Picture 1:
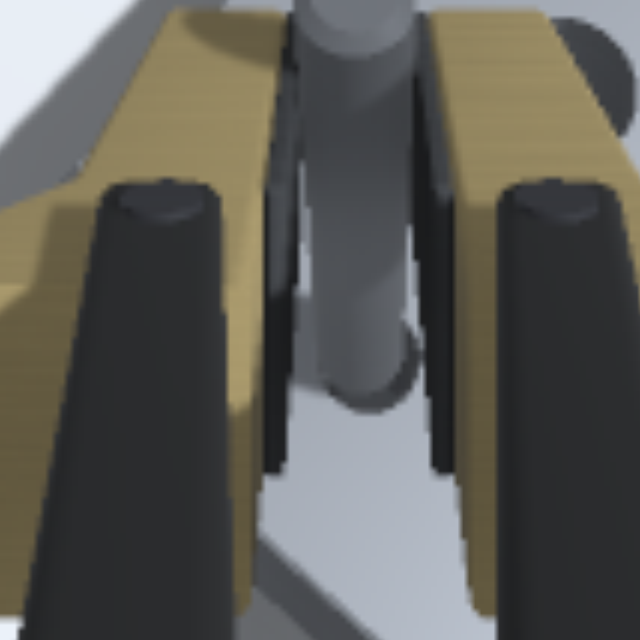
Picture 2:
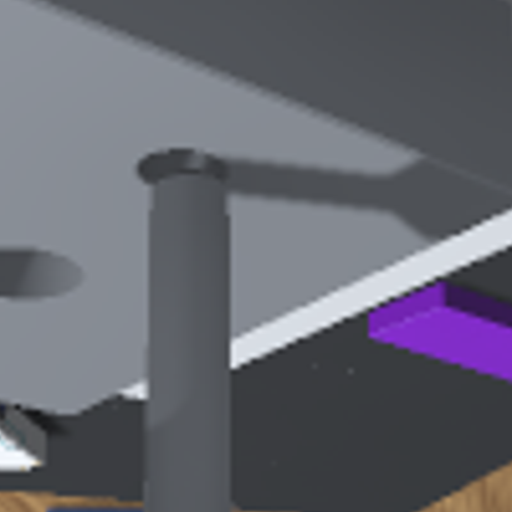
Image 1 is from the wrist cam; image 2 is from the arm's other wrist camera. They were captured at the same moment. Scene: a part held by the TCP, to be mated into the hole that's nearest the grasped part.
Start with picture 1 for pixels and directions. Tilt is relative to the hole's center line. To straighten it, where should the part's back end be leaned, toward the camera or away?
It should be leaned toward the camera.
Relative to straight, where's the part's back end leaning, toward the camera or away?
It's leaning away from the camera.
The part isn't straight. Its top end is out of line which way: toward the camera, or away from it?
away
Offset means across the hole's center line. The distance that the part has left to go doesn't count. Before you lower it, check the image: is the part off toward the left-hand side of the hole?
Yes
